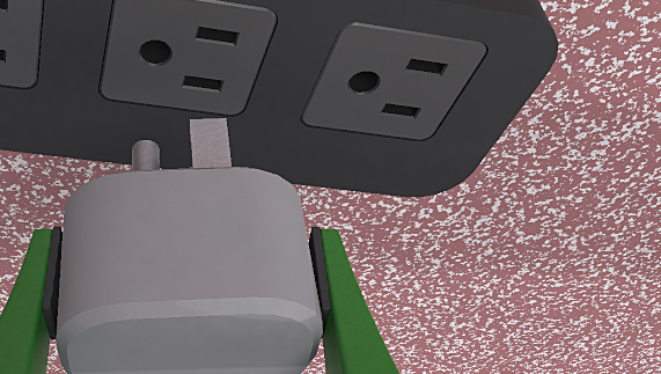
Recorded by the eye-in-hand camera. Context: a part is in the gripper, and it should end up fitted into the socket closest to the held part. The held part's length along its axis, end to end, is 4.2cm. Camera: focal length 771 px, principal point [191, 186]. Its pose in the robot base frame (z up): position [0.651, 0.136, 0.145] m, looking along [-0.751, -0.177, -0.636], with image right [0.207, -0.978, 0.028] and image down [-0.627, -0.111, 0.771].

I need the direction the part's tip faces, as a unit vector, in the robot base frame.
[0.01, 0.03, -1.00]

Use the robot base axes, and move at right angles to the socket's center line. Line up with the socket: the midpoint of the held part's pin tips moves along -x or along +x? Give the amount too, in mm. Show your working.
Move right ≈ 1.6 mm, along [0.22, -0.98, 0.00]
Move to the far side ≈ 0.0 mm, along [-0.98, -0.22, 0.00]
x: 1.6 × 0.22 + 0.0 × -0.98 = 0.4 mm
=> 0.4 mm +x

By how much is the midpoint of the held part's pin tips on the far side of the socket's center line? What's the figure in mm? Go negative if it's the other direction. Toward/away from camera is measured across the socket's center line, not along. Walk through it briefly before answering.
Tip at [178, 145], socket at [184, 57]
Gap along the axis ≈ 23.7 mm
Pushed straight in, it lands at [176, 57]
Its miss has a component of 0.1 px to the far side
Scale that way ≈ 3.85 px/mm
Offset = 0.1 / 3.85 = 0.0 mm
=> 0.0

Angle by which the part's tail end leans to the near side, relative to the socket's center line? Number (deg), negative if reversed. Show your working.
If it were straight, the part would be seen about 47° from end-on
It's seen about 48° from end-on
Its tail end leans 48 - 47 = 1° to the far side, so its tip points to the near side
=> -1

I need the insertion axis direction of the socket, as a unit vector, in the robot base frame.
[0.00, 0.00, -1.00]

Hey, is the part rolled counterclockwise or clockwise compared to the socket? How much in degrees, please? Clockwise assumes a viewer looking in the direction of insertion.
12 deg counterclockwise

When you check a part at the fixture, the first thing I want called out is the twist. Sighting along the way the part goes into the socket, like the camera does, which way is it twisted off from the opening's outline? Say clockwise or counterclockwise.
counterclockwise

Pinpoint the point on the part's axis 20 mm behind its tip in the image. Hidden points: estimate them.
[183, 237]

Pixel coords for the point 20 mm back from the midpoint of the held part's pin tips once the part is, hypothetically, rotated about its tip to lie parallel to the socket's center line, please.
[180, 236]

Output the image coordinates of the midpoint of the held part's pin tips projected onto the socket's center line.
[187, 145]
